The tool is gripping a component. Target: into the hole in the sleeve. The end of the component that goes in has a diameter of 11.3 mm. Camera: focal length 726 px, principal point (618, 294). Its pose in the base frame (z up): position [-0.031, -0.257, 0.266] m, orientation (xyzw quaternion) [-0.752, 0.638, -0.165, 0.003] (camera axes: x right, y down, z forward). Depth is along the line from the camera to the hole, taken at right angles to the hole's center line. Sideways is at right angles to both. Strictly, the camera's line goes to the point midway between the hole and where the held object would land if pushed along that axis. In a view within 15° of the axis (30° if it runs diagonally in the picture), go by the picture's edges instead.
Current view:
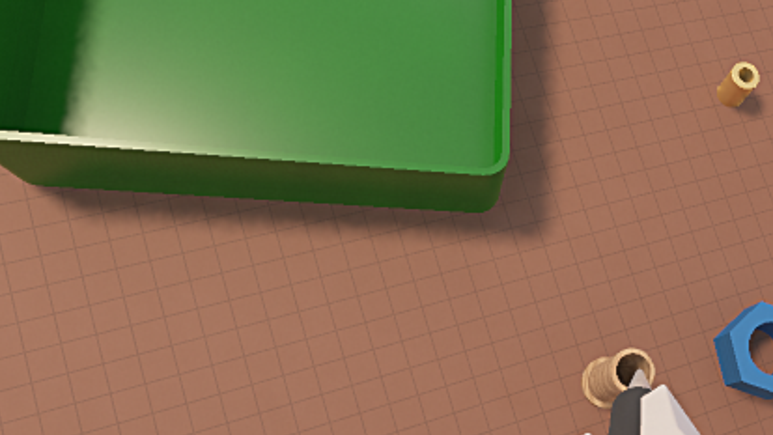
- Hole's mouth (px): (633, 370)
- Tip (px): (639, 372)
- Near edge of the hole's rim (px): (617, 377)
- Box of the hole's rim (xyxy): [616, 353, 650, 389]
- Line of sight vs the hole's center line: 17°
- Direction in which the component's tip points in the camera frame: [0.04, -0.19, 0.98]
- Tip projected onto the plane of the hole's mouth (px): (638, 373)

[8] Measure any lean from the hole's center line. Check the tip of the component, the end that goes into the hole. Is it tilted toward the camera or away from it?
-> Away from it

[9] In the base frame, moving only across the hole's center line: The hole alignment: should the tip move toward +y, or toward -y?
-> +y

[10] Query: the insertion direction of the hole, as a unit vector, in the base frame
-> [0.00, 0.00, -1.00]

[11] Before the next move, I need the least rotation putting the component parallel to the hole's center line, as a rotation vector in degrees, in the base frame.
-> [12, 26, 0]

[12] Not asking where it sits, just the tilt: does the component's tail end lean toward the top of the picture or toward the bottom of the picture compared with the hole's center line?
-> Down

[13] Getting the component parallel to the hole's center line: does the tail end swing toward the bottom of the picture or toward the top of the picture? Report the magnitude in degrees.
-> Up, 15°

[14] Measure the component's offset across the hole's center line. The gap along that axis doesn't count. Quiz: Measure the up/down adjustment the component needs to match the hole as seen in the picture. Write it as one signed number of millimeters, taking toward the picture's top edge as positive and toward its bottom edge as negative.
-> +1.3 mm

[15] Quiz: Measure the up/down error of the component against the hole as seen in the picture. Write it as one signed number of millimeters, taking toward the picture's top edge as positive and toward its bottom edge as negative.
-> -1.3 mm
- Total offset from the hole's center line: 1.7 mm
